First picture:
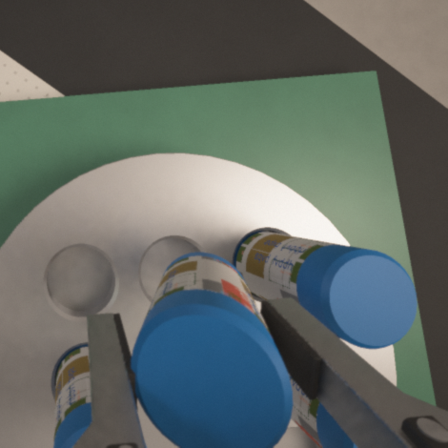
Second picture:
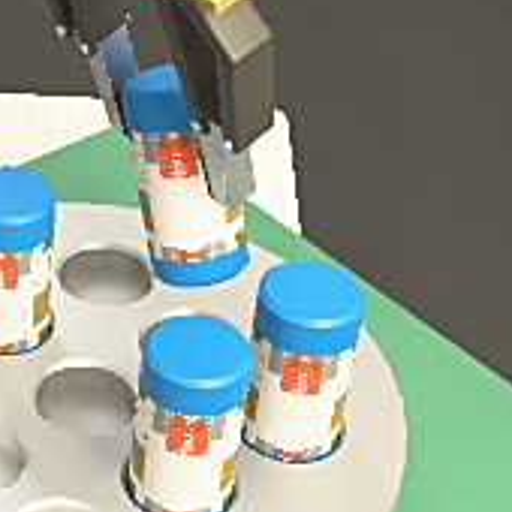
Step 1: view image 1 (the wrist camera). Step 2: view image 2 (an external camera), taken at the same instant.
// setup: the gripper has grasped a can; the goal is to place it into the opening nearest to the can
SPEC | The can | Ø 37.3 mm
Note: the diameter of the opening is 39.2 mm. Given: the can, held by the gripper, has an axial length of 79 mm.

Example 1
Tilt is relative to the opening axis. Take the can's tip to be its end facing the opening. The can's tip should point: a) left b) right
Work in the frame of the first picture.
a

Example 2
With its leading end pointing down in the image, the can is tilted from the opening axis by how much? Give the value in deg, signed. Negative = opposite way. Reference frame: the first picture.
-1.5
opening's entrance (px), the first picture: (175, 273)
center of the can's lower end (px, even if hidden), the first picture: (203, 292)
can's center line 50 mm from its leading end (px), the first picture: (204, 337)
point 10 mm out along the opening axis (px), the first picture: (181, 277)
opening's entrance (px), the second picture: (191, 343)
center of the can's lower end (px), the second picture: (201, 270)
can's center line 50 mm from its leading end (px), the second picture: (181, 149)
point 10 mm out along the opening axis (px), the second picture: (194, 325)
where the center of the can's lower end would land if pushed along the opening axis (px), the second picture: (191, 343)
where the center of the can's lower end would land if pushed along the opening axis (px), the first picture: (175, 273)
